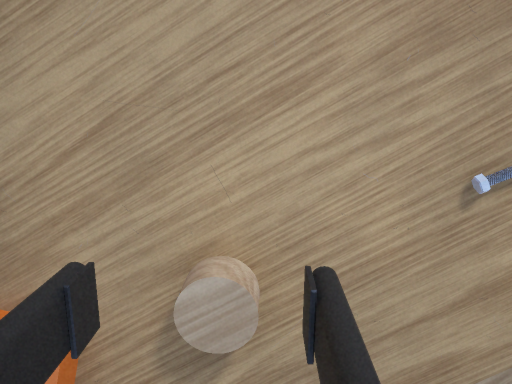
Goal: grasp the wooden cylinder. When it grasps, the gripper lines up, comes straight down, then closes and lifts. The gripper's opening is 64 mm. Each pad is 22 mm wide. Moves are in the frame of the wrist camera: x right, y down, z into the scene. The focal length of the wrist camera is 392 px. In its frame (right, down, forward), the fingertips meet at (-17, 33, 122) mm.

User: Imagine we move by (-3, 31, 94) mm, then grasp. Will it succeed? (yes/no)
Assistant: yes

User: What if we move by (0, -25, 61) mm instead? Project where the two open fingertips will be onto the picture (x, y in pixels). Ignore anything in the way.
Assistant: (150, 207) and (287, 209)
